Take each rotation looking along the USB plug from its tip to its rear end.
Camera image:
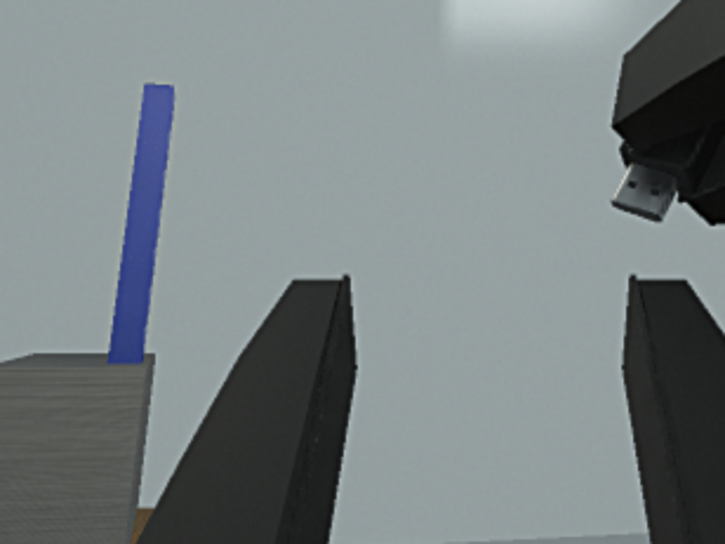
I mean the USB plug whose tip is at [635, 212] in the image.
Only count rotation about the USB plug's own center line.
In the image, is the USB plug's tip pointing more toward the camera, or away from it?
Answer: toward
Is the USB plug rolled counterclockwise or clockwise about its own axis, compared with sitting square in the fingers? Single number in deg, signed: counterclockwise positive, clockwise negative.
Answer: -30
